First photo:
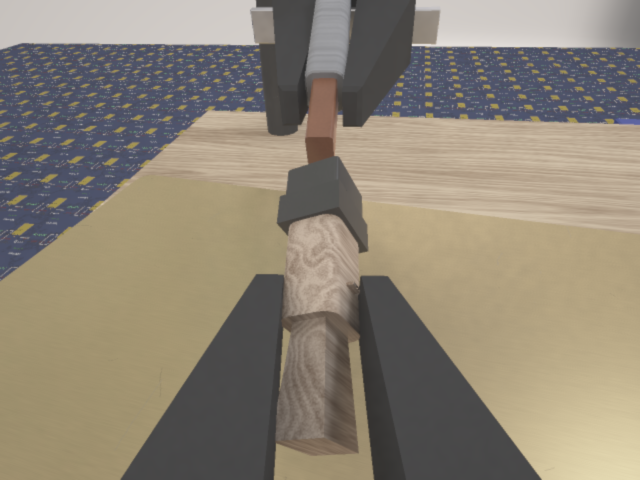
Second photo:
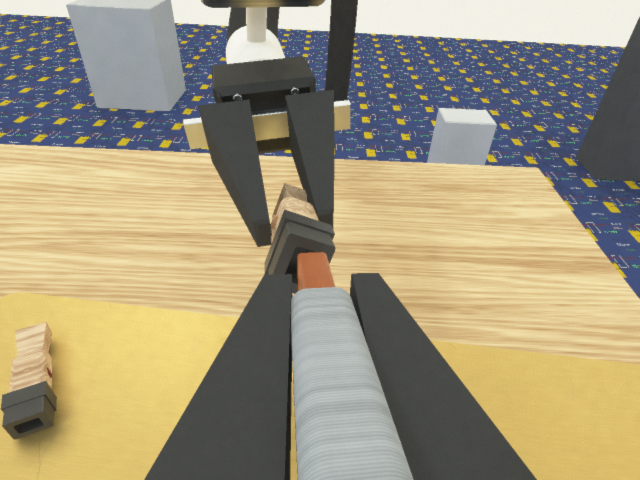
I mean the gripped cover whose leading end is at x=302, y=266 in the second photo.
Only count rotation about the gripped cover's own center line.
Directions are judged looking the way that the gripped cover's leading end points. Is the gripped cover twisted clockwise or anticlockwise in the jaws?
anticlockwise

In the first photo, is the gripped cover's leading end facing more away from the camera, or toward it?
away
